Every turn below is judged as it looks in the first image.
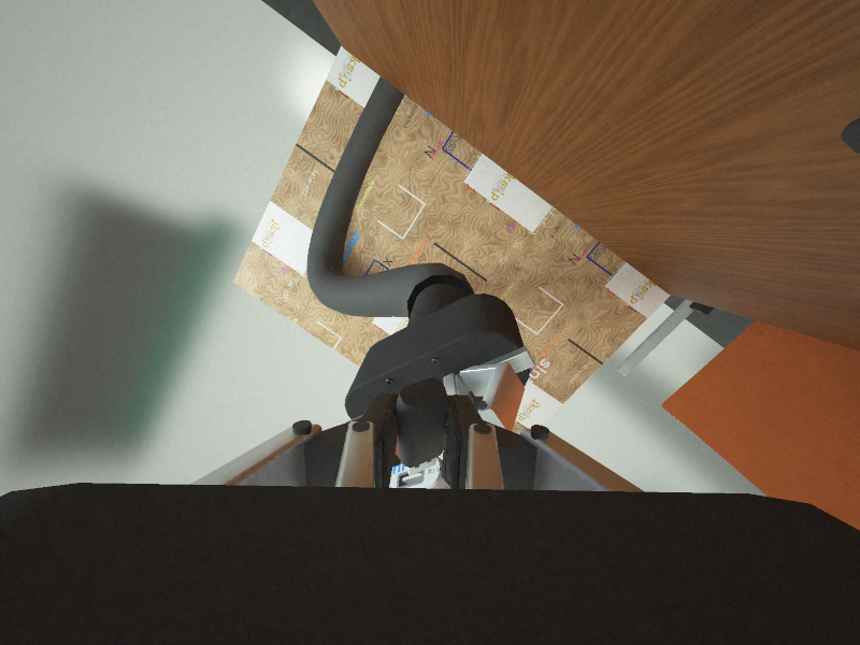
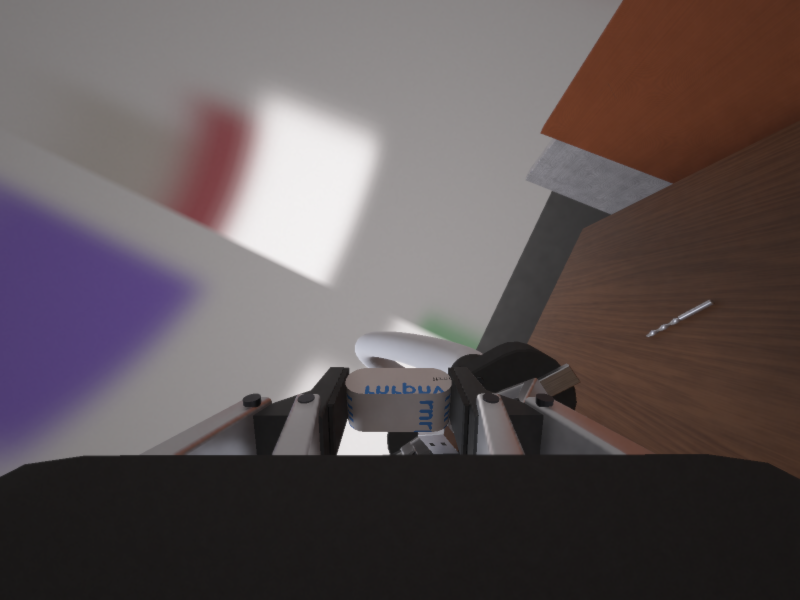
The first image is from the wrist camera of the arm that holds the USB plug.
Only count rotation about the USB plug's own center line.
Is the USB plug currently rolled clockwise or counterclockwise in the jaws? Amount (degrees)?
counterclockwise, 25°
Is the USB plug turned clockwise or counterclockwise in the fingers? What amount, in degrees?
counterclockwise, 25°
